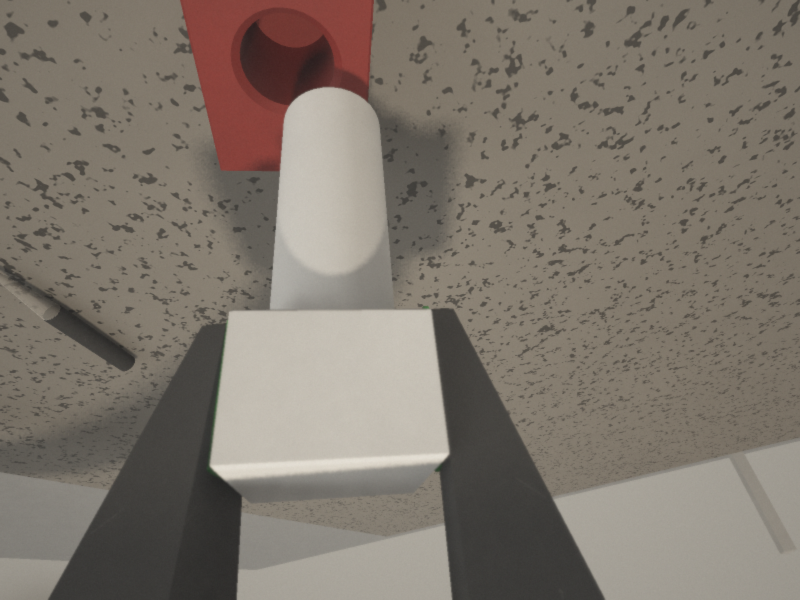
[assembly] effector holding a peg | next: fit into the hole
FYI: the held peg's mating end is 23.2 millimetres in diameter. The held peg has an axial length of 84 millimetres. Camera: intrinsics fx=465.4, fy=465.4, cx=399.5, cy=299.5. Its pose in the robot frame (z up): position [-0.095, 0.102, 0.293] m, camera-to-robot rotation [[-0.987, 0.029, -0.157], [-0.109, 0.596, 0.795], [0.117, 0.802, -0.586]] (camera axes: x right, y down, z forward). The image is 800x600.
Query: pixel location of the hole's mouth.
[287, 66]
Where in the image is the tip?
[332, 125]
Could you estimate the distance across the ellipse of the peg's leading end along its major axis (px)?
83 px
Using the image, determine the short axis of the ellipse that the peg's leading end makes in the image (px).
67 px
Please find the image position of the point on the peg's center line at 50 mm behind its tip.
[333, 299]
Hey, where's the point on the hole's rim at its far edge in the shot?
[289, 109]
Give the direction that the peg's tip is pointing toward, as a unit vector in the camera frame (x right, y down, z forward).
[-0.08, -0.86, 0.51]
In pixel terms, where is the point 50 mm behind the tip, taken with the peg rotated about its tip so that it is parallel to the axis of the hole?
[341, 284]
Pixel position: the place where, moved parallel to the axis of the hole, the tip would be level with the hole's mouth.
[330, 91]
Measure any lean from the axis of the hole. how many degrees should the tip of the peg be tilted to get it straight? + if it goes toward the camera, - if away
-6°
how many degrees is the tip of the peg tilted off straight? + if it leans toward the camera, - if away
+6°
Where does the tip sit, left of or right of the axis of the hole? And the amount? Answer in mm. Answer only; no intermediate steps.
right, 10.9 mm
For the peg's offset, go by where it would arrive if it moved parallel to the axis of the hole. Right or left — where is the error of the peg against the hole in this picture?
Right
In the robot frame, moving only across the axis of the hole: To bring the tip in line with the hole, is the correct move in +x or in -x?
+x
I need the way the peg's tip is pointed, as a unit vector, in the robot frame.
[-0.03, -0.10, -0.99]
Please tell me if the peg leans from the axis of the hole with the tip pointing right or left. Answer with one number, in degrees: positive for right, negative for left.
+1
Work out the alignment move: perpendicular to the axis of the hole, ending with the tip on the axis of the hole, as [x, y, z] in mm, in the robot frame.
[10.6, -6.0, 0.0]
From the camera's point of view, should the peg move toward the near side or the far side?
Toward the near side.
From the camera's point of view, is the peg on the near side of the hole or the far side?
The far side.
